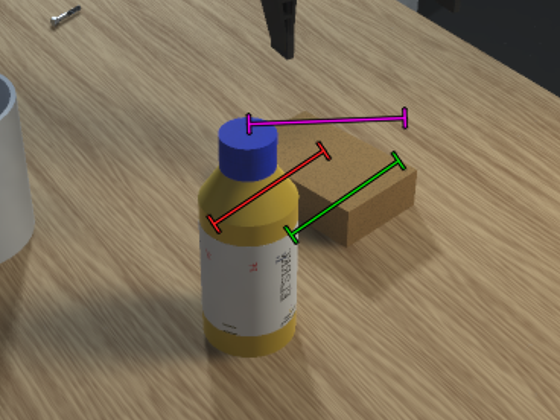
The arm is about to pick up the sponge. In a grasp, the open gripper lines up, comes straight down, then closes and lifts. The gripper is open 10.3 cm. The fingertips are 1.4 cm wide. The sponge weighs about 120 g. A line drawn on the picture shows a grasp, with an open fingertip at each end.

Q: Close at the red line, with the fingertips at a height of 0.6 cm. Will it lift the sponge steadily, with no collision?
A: No
